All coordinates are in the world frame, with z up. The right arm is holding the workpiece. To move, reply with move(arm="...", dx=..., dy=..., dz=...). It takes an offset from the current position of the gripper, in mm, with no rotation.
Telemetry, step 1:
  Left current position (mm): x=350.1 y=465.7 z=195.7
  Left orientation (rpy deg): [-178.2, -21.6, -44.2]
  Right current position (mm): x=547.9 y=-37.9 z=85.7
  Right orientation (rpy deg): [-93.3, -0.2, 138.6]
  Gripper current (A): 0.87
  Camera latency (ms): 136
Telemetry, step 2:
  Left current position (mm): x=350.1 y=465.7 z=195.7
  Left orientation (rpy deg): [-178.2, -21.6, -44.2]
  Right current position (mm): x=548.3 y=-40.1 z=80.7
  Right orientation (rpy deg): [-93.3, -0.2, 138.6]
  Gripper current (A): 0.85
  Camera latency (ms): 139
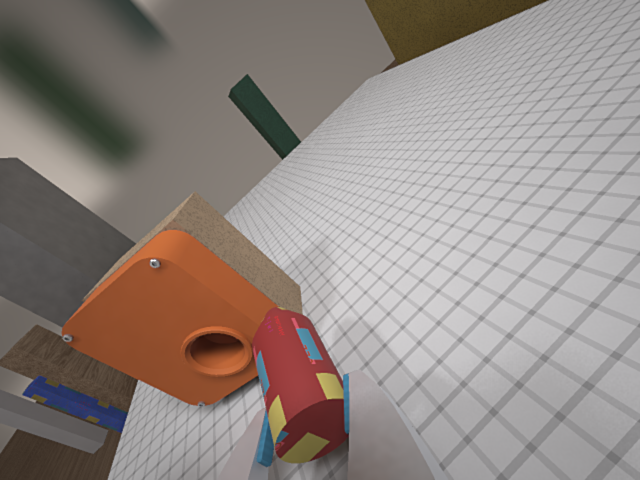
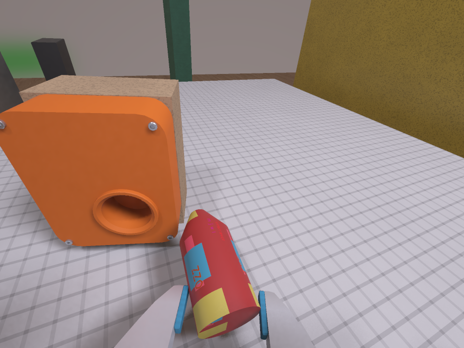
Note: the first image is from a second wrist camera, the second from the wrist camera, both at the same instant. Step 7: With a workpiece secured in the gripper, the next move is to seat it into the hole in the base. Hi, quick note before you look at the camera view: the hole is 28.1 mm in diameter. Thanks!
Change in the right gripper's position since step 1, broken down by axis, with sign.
x=0.4 y=-2.2 z=-5.0

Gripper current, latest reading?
0.85 A
